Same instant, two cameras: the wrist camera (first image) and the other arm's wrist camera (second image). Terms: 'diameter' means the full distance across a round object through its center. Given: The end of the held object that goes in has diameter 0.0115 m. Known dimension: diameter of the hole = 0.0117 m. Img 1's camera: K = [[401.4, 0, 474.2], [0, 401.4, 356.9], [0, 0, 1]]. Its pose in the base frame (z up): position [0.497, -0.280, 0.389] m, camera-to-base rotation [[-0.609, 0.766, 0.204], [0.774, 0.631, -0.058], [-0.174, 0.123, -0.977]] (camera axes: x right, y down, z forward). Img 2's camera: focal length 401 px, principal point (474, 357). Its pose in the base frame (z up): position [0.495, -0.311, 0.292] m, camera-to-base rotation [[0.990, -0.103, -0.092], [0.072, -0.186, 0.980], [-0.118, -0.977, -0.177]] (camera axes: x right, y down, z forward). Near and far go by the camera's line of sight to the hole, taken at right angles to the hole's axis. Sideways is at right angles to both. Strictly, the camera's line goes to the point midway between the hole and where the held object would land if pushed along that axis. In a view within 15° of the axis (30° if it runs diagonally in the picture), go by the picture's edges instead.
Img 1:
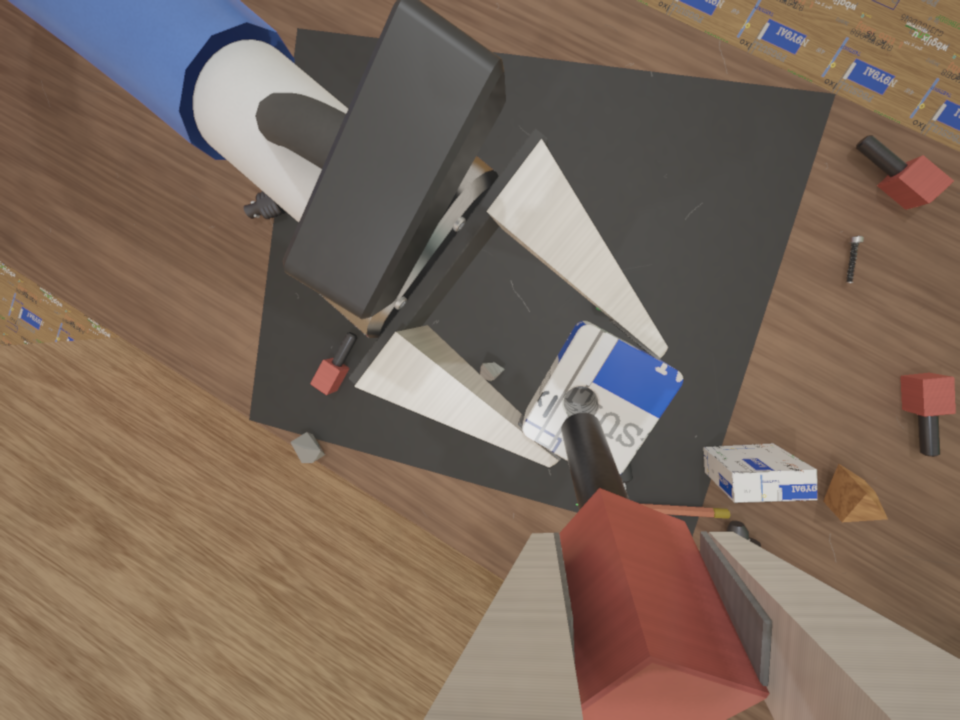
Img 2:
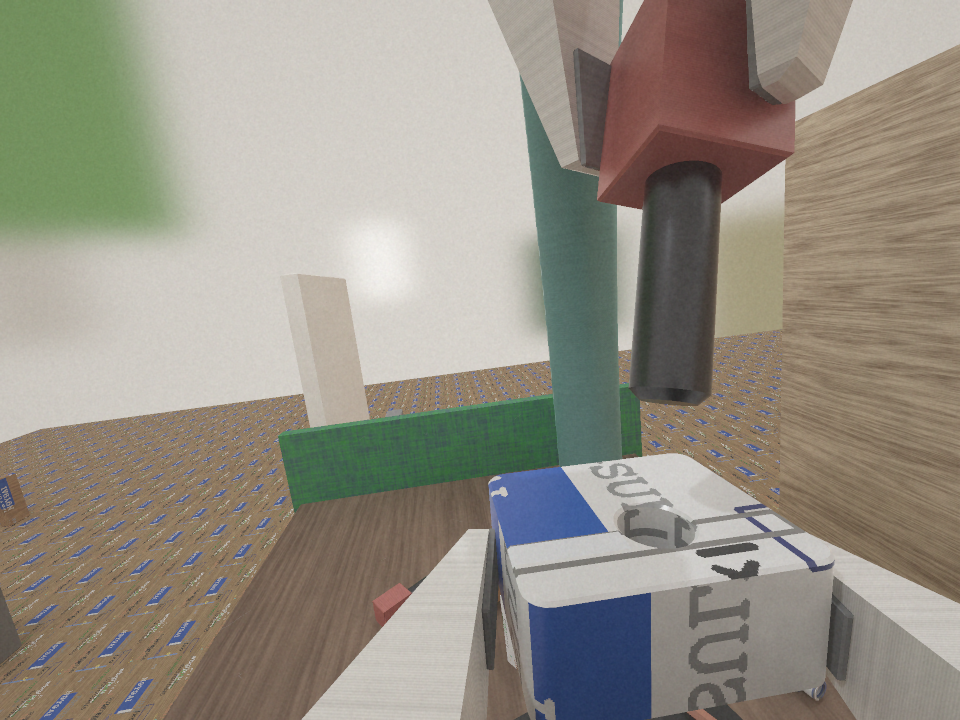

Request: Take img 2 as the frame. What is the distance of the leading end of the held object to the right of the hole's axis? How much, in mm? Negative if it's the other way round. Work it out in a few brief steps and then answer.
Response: Tip at (667, 402), hole at (654, 523)
Gap along the axis ≈ 20.6 mm
Pushed straight in, it lands at (667, 525)
Its miss has a component of 13.0 px to the right
Scale that way ≈ 6.87 px/mm
Offset = 13.0 / 6.87 = 1.9 mm
Answer: 1.9

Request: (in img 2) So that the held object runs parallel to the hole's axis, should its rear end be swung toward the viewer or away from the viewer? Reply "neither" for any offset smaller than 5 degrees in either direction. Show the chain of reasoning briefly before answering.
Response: If it were straight, the held object would be seen about 73° from end-on
It's seen about 95° from end-on
Its rear end leans 95 - 73 = 22° away from the viewer, so its tip points toward the viewer
Answer: toward

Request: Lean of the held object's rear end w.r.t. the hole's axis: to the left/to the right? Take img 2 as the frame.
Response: right

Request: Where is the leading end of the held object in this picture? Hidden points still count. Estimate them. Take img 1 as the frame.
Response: (579, 424)

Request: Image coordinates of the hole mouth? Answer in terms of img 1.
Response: (581, 403)

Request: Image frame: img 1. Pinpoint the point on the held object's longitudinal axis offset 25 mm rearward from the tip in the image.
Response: (599, 491)

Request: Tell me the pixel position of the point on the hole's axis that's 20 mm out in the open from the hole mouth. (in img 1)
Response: (585, 421)

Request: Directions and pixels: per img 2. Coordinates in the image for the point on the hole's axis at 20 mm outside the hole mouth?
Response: (654, 405)

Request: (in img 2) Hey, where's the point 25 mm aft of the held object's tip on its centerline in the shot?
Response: (677, 247)

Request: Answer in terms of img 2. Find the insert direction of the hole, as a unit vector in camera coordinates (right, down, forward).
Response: [0.08, 0.98, 0.17]

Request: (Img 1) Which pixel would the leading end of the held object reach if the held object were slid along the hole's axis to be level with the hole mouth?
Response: (575, 405)

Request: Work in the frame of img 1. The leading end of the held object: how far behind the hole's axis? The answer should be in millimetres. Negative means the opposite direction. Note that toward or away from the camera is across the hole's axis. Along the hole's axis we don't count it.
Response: 0.5

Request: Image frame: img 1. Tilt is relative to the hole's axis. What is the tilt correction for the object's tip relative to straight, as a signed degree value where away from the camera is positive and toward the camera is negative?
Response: +21°
